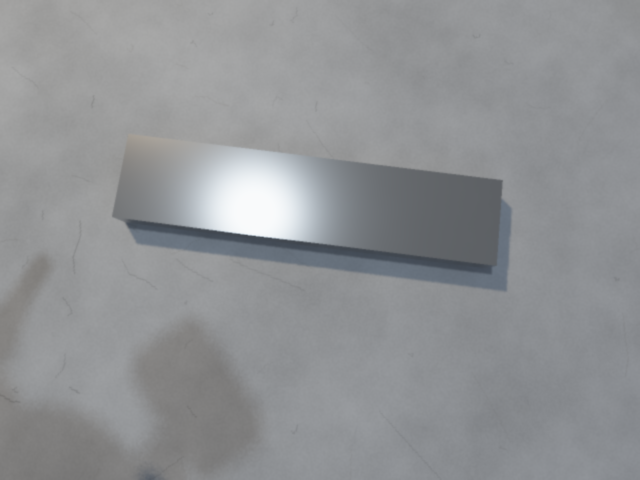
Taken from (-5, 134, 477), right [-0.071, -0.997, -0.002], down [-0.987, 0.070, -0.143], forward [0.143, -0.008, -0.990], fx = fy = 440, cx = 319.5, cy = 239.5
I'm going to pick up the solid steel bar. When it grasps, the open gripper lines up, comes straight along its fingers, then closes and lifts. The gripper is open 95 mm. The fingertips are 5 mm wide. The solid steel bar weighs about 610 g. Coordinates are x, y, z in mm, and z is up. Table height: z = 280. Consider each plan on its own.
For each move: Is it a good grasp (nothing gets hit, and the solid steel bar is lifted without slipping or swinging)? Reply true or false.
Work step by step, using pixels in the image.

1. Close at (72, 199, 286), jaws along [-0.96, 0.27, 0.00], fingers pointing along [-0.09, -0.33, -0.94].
Open fingertips: (139, 245) and (191, 48)
Their height above the table: 6 mm
Way in: clear.
The fingers overlap it by 8 mm from their tips.
Width at the pads: 37 mm
Once gripped, the pads press on it head-on.
Weight: about 610 g
Center of mass: (308, 201)
That's more twist than the pads can resist.
Answer: false

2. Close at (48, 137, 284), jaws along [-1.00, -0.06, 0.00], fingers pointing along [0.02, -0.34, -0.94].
Open fingertips: (293, 88) and (320, 292)
Their height above the table: 4 mm
Way in: clear.
The fingers overlap it by 10 mm from their tips.
Width at the pads: 40 mm
Once gripped, the pads press on it about 15° from head-on.
Weight: about 610 g
Center of mass: (308, 201)
The pads can hold that.
Answer: true

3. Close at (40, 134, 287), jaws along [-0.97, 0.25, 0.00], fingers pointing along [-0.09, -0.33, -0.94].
Open fingertips: (294, 307) and (334, 101)
Their height above the table: 7 mm
Way in: clear.
The fingers overlap it by 7 mm from their tips.
Width at the pads: 37 mm
Once gripped, the pads press on it head-on.
Weight: about 610 g
Center of mass: (308, 201)
The pads can hold that.
Answer: true

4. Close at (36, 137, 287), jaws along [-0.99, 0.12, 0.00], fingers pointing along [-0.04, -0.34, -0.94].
Open fingertips: (301, 321) and (313, 109)
Their height above the table: 7 mm
Way in: clear.
The fingers overlap it by 7 mm from their tips.
Width at the pads: 37 mm
Once gripped, the pads press on it head-on.
Weight: about 610 g
Center of mass: (308, 201)
The pads can hold that.
Answer: true

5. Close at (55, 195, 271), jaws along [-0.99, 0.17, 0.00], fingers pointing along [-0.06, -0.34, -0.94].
Open fingertips: (172, 285) and (200, 95)
Their height above the table: -9 mm
Way in: a finger hits the table at (152, 284).
Answer: false

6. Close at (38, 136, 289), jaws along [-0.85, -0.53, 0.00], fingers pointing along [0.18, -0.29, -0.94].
Open fingertips: (248, 122) and (374, 295)
Their height above the table: 9 mm
Way in: clear.
The fingers overlap it by 5 mm from their tips.
They meet a corner or a slope.
That's too steep for friction to hold.
Answer: false
